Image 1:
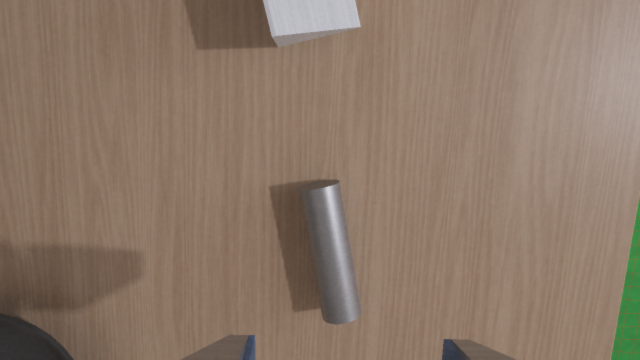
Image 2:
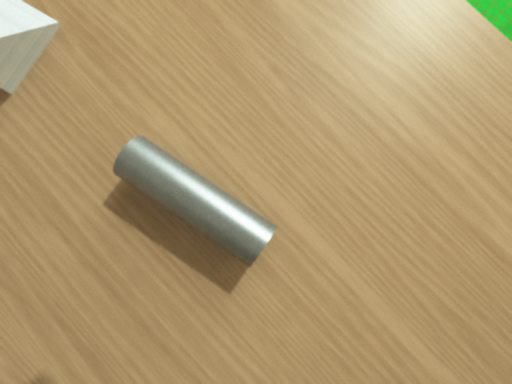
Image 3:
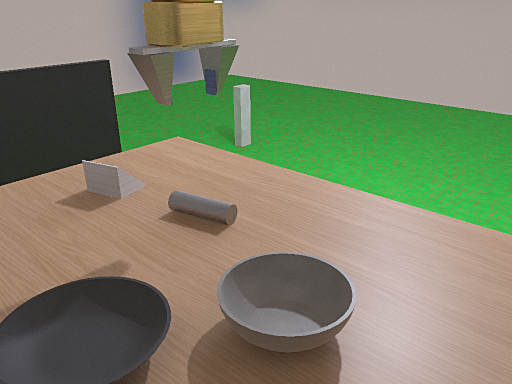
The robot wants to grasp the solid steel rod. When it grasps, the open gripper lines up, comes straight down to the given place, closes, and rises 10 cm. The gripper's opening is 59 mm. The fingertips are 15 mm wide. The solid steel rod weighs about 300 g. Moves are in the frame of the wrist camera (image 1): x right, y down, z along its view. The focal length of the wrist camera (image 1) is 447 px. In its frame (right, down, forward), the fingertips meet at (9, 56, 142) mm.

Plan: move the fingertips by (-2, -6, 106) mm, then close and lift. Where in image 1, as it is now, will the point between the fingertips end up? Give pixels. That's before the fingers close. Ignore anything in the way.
(333, 271)

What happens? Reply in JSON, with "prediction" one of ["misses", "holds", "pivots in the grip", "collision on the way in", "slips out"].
{"prediction": "misses"}
